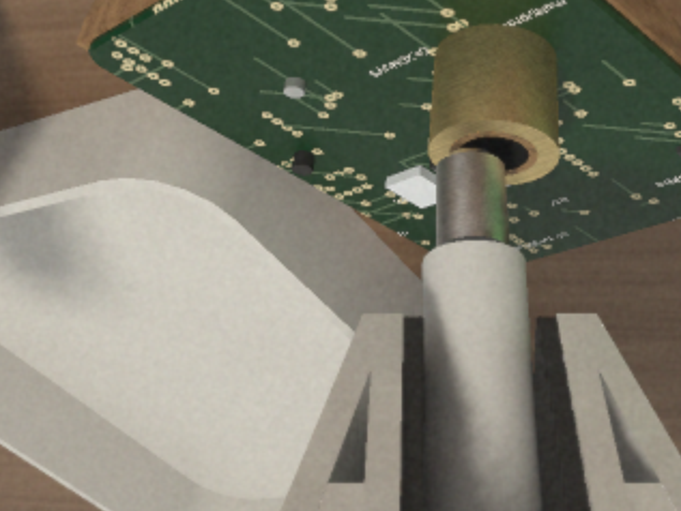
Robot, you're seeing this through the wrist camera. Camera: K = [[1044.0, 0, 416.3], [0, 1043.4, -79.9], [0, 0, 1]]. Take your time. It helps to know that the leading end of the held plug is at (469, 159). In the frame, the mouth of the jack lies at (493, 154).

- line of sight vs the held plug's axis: 61 degrees

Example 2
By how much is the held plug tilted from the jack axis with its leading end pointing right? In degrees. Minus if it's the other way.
-4
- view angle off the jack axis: 61 degrees
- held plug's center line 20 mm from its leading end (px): (475, 311)

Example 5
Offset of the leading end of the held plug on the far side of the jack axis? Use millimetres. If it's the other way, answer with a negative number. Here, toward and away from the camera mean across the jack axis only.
-1.7

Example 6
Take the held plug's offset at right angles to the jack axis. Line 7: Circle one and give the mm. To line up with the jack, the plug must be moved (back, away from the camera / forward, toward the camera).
Back, away from the camera, 1.7 mm
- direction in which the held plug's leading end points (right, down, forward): [0.00, -0.74, 0.67]

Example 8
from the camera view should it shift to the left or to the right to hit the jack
to the right

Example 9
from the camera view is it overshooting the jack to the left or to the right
to the left
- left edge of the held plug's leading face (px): (445, 160)
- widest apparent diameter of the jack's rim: 71 px
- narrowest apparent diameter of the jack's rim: 35 px
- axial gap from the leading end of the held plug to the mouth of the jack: 1.9 mm
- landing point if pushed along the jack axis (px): (470, 146)
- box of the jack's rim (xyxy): [458, 136, 529, 171]
